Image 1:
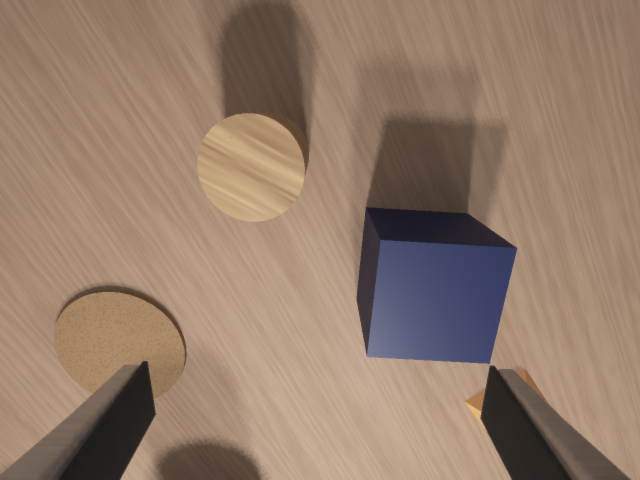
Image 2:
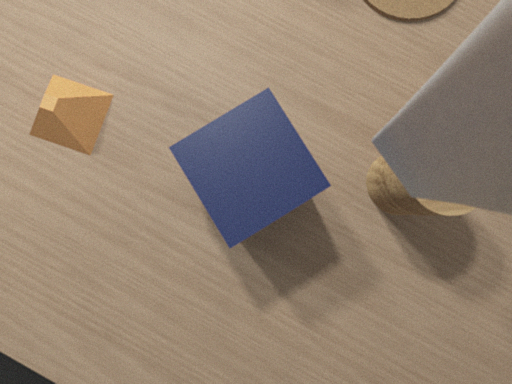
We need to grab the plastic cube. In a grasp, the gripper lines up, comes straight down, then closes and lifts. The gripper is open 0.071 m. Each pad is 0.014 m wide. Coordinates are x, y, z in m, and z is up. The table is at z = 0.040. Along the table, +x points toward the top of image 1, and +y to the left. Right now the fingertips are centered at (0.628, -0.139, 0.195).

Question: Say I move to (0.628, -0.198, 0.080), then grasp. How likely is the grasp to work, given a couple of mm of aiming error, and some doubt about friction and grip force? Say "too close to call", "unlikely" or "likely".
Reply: likely

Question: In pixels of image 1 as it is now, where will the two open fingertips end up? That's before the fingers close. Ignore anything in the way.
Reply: (368, 230) and (510, 232)

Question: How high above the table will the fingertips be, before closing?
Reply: 0.040 m

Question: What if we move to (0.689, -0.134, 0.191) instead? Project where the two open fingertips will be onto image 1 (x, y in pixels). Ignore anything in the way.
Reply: (87, 86) and (493, 91)

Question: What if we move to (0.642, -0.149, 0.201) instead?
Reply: (182, 351) and (561, 356)

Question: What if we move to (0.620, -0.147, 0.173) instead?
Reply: (218, 359) and (476, 362)

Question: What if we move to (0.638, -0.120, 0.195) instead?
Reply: (52, 348) and (397, 352)
